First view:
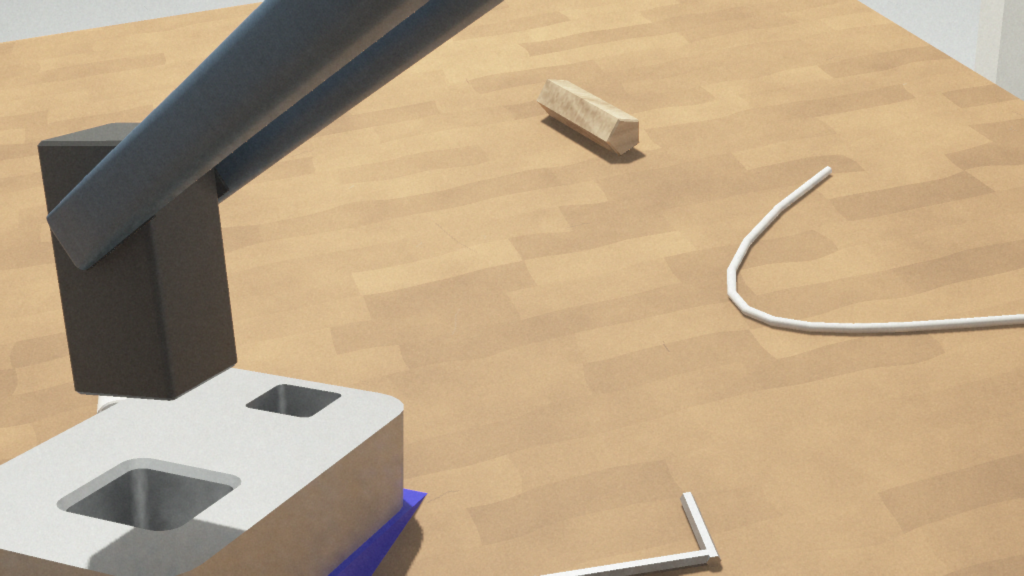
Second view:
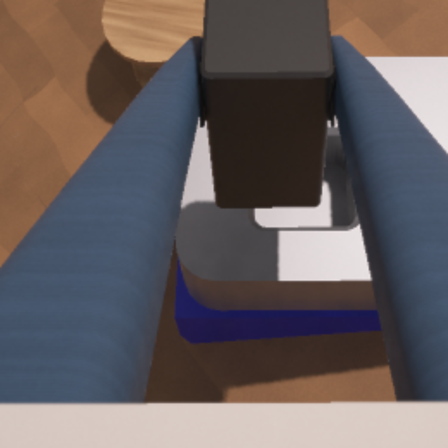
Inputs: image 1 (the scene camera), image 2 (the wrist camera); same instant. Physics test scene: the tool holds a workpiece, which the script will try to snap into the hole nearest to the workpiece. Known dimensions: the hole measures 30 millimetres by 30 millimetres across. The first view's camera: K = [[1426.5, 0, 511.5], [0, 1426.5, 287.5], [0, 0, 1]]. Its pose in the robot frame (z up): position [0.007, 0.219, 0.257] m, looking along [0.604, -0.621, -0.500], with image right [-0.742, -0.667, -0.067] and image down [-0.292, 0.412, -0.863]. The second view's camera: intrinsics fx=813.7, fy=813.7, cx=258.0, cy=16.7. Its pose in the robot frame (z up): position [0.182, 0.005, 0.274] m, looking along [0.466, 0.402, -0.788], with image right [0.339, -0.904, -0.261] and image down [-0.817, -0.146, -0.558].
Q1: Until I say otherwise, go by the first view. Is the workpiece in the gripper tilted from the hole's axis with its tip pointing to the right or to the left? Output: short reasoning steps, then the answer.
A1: Tip at (158, 379)
50 mm back along its center line: (127, 156)
If it were straight, that would be at (148, 157)
The difference has a component of 20.3 px to the left
At about 4.85 px/mm, that's 20.3 / 4.85 = 4.2 mm
Its back end leans asin(4.2 / 50) = 5° that way, so its tip points to the right
=> right
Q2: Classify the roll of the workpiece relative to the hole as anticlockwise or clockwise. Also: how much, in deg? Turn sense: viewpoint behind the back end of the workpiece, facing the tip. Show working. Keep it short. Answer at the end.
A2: Across its tip, its midline runs from (112, 376) to (205, 382)
Matched to the hole, that would run from (112, 376) to (205, 382)
So it's rolled about 0°
=> 0°
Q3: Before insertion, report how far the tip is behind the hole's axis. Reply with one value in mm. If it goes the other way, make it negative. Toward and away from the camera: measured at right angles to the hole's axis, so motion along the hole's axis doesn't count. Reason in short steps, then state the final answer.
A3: The first view: tip at (158, 379), hole at (151, 492)
The second view: tip at (267, 163), hole at (303, 176)
Let g be the gap along the axis, d the offset away from the first view's camera, and s the offset to the right in the first view
s ≈ 2.8 mm
In the first view it looks 24.7 mm out along the axis: 0.91 g + 0.41 d = 24.7
In the second view it looks -9.6 mm across the axis (right is positive): 0.73 d + 0.68 s = -9.6
Solving: g = 34.2 mm, d = -15.8 mm
=> -15.8
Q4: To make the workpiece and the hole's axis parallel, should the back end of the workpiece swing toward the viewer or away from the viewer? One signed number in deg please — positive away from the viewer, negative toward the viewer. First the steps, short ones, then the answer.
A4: If it were straight, the workpiece would be seen about 70° from end-on
It's seen about 73° from end-on
Its back end leans 73 - 70 = 3° away from the viewer, so its tip points toward the viewer
=> -3
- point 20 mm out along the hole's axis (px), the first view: (147, 414)
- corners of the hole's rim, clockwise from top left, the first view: (58, 505), (136, 458), (239, 479), (167, 529)
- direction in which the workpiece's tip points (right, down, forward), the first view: [0.07, 0.97, 0.25]
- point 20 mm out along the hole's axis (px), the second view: (306, 147)
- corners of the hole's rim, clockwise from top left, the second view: (254, 132), (350, 131), (357, 224), (254, 224)
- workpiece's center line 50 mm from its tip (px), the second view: (266, 41)
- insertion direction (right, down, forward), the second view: [0.01, 0.58, 0.82]
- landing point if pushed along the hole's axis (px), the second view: (267, 213)
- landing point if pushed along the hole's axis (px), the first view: (164, 519)
